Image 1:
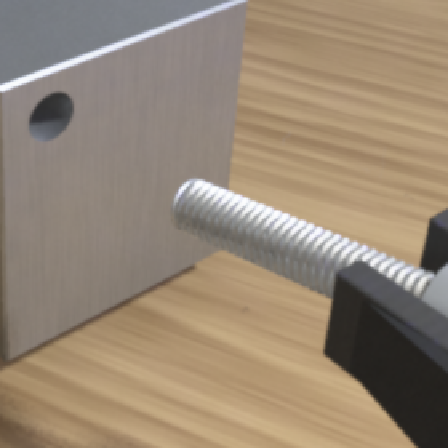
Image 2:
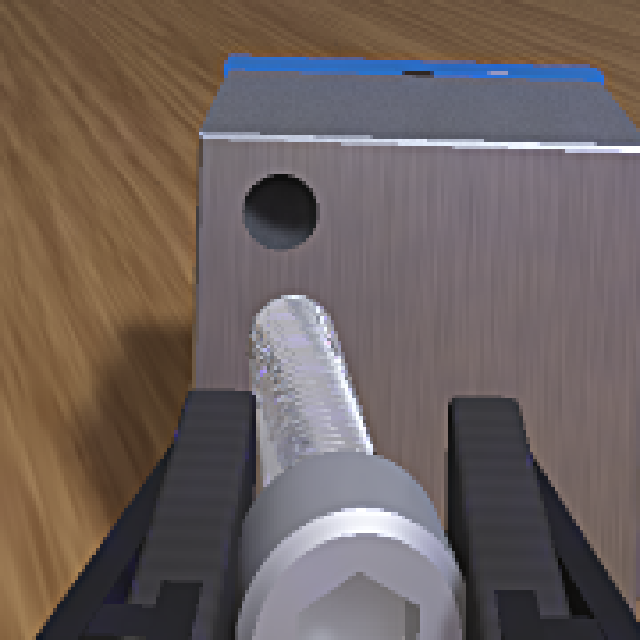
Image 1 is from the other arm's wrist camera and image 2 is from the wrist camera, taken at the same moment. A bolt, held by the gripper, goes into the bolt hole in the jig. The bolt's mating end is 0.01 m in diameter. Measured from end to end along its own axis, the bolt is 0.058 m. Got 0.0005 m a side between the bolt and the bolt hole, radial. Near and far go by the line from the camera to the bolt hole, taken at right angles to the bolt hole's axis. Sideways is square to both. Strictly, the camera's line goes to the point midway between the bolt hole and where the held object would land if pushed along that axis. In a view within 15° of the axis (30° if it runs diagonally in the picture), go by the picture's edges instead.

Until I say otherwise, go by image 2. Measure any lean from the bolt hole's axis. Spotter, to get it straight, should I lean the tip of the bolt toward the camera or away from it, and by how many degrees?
Toward the camera, 8.8°
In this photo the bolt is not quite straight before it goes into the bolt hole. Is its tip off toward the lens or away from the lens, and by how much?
Away from the lens, 8.8°
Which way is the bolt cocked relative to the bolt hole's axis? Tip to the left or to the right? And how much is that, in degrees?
6.6° left
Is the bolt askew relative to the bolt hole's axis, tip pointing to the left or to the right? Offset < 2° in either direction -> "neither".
Left
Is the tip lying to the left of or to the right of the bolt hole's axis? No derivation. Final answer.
Right
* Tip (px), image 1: (187, 204)
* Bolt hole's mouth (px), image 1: (51, 117)
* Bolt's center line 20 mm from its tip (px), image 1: (281, 244)
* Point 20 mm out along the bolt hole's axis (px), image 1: (115, 165)
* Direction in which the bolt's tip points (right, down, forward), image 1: [-0.68, -0.25, 0.68]
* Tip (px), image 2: (290, 339)
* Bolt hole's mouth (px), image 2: (280, 212)
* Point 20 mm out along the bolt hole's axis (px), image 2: (268, 270)
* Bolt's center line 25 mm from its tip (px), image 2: (310, 431)
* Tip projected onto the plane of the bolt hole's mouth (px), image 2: (306, 219)
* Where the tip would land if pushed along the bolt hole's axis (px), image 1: (66, 115)
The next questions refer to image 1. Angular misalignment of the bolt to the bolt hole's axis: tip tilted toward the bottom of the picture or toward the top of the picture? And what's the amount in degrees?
11.0° down
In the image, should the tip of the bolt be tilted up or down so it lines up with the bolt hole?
up
